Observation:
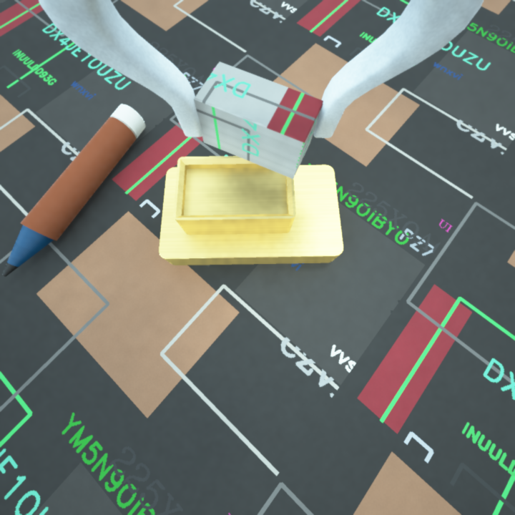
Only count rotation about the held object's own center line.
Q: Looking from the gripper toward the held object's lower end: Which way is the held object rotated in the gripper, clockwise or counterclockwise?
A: clockwise
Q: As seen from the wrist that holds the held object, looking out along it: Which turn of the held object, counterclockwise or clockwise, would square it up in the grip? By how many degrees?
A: 24 deg counterclockwise
